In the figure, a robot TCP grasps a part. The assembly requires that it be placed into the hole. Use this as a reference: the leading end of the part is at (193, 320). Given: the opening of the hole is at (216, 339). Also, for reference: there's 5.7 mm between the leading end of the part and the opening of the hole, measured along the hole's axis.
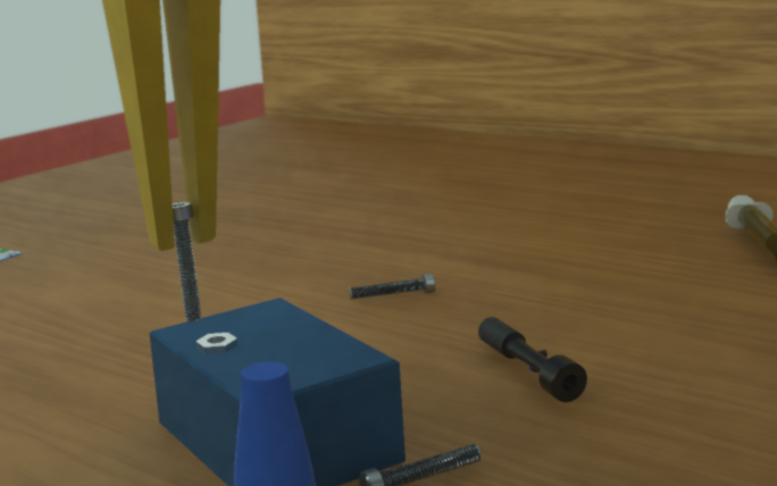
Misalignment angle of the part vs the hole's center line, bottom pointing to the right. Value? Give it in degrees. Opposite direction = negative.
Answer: 2
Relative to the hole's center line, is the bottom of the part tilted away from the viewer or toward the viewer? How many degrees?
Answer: Toward, 5°
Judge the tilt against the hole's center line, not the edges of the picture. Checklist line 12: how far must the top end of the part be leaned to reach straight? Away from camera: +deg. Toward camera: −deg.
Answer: -5°
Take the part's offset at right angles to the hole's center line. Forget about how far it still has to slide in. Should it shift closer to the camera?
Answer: Yes
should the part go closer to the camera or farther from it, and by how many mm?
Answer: closer to the camera, 6 mm
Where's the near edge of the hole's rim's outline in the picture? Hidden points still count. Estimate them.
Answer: (216, 343)
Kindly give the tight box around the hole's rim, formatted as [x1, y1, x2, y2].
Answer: [206, 336, 226, 343]
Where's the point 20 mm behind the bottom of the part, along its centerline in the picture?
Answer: (186, 264)
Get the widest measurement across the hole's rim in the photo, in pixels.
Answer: 20 px
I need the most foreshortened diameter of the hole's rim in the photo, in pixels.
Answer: 7 px
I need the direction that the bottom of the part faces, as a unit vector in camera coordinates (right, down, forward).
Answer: [0.11, 0.98, 0.14]
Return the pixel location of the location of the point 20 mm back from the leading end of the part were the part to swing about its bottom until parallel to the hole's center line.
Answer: (188, 264)
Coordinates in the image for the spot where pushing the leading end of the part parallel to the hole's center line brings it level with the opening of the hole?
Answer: (195, 335)
